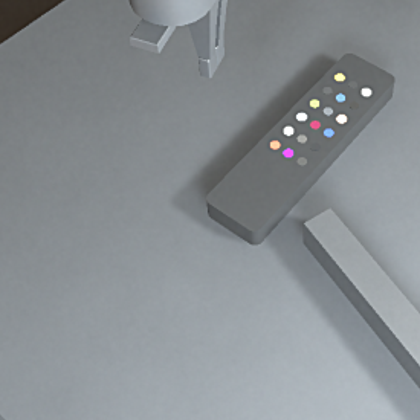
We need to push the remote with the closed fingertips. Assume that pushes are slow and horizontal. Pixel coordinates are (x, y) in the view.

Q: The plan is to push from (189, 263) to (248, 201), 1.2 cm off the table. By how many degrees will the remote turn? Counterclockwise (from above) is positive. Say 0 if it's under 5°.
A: 0
